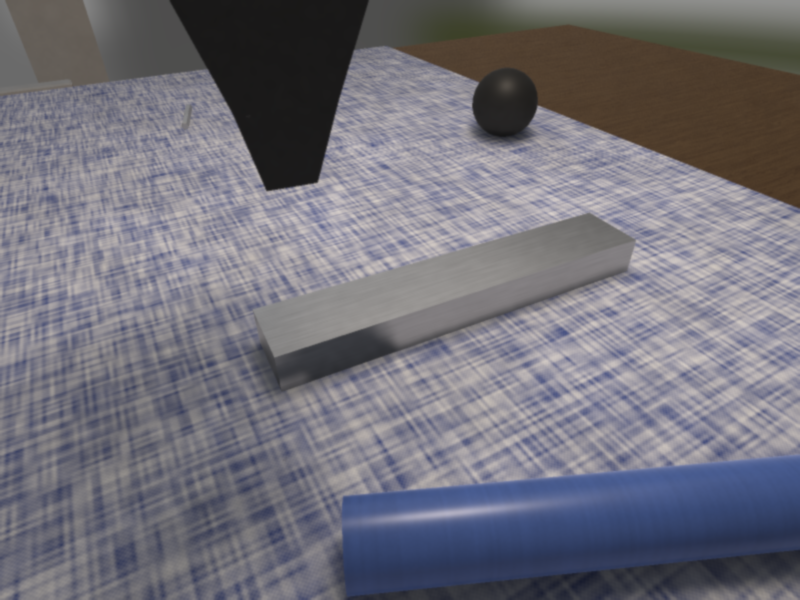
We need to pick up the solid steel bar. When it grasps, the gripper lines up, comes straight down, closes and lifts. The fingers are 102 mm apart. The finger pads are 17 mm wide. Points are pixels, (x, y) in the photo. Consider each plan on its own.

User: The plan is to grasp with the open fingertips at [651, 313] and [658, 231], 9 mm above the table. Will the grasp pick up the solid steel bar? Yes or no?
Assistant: No

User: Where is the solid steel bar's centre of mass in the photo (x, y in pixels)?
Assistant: [459, 288]

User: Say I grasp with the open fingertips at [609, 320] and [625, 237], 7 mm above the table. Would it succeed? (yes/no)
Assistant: no
